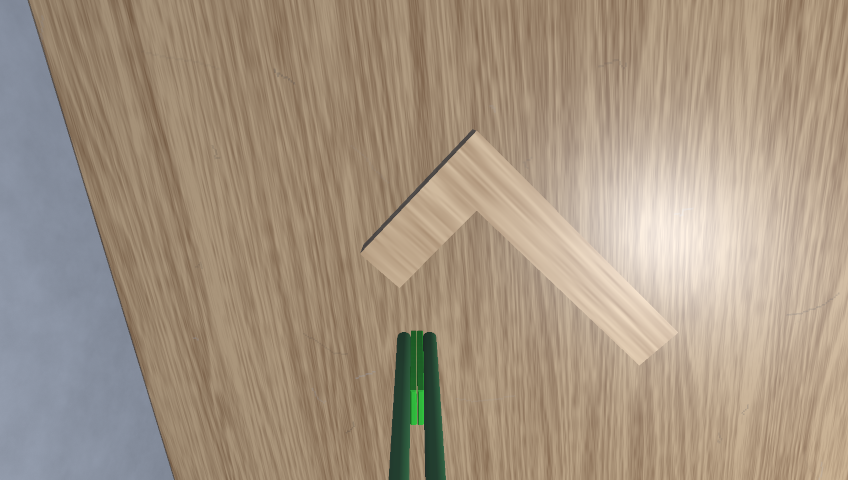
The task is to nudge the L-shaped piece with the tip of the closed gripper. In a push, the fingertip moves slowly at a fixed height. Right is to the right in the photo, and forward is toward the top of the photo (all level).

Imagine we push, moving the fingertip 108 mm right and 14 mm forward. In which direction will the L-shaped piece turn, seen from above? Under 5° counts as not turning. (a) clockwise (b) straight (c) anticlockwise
c

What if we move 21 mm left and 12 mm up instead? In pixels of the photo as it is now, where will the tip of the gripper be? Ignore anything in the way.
(363, 361)

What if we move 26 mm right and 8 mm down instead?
(478, 335)
